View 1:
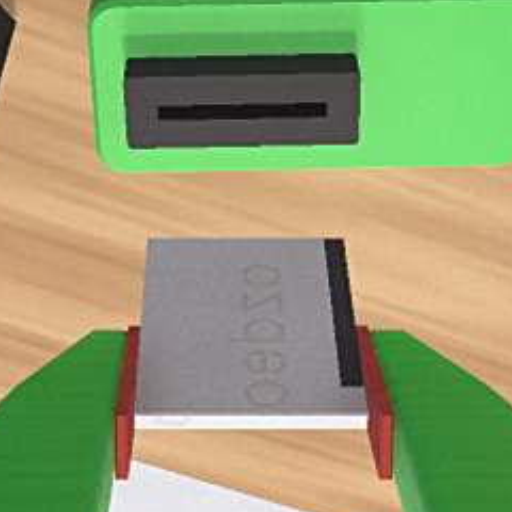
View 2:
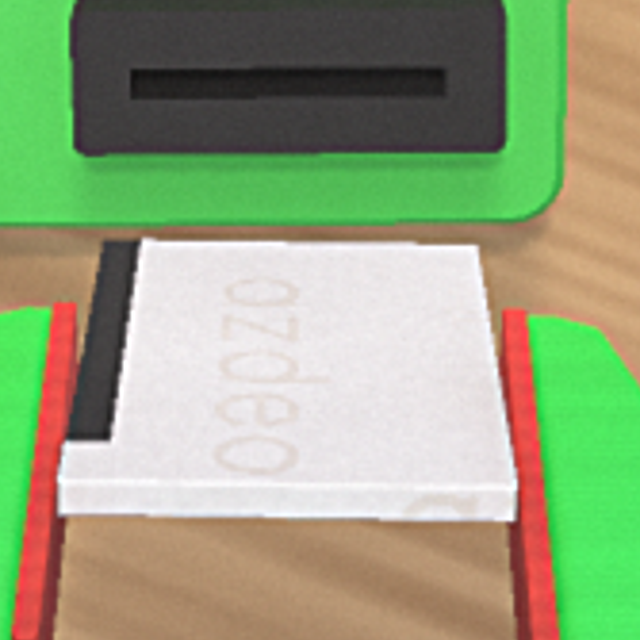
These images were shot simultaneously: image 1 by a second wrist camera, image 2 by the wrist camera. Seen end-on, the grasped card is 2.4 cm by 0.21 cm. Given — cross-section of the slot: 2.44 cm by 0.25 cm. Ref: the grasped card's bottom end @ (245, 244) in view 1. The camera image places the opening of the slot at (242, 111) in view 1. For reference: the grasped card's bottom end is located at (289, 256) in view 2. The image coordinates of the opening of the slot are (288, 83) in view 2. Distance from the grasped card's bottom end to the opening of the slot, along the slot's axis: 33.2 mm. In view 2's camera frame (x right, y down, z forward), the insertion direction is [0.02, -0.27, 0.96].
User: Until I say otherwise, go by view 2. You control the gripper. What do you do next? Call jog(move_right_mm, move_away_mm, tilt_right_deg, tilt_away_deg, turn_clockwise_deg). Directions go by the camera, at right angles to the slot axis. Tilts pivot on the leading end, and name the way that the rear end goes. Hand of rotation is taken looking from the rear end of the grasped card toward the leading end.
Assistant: jog(-0.2, 0.0, 0, 0, -1)
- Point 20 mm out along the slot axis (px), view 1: (244, 186)
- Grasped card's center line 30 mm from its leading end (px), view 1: (250, 408)
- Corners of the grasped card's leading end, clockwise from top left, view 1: (147, 237), (343, 237), (342, 251), (147, 251)
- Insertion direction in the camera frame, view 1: [0.00, -0.50, 0.87]
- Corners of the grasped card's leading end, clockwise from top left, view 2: (103, 238), (476, 243), (475, 274), (103, 268)
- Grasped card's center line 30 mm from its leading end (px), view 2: (287, 483)
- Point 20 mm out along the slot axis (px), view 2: (287, 179)
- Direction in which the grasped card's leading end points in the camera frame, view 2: [0.02, -0.27, 0.96]
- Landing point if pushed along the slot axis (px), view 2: (290, 83)
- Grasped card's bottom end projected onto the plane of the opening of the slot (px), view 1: (241, 111)
